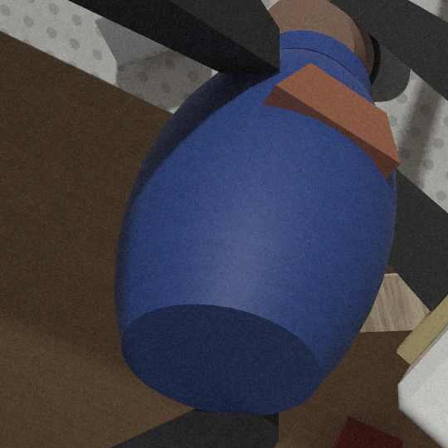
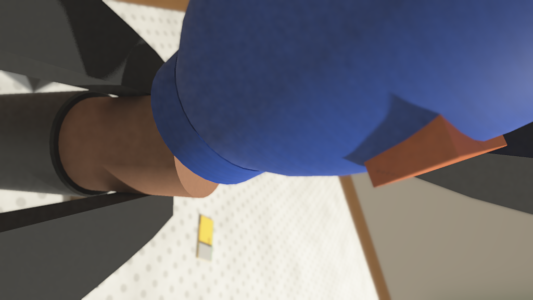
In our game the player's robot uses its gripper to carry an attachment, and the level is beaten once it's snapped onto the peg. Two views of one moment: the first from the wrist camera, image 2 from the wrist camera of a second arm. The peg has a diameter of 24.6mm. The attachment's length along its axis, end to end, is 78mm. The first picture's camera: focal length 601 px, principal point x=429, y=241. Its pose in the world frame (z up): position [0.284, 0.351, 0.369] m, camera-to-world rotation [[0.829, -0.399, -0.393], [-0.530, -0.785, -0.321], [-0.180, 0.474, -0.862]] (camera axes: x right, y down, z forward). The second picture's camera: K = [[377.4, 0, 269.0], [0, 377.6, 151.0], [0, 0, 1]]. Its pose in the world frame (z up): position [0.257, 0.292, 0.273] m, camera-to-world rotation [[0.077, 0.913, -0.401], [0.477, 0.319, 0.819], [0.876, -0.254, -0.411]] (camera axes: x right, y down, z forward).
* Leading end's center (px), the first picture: x=310, y=88
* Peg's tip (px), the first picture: x=304, y=47
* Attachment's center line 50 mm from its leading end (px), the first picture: x=265, y=232
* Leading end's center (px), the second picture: x=215, y=117
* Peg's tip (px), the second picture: x=204, y=146
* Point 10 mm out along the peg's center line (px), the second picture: x=242, y=146
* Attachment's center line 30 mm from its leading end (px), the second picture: x=328, y=39
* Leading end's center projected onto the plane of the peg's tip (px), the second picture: x=184, y=118
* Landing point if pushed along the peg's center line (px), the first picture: x=318, y=88

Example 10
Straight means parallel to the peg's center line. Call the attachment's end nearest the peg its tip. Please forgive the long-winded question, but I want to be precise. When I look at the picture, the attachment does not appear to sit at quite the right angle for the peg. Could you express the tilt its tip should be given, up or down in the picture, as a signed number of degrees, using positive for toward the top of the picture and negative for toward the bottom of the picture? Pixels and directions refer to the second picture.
+23.0°

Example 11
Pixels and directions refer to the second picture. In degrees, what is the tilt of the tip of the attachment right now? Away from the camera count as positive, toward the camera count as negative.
+21.3°

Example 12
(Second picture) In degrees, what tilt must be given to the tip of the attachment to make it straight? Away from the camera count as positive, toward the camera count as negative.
-21.3°

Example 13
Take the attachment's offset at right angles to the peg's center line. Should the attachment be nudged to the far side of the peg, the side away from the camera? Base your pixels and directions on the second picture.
Yes

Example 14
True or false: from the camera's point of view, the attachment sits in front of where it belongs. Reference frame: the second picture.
True
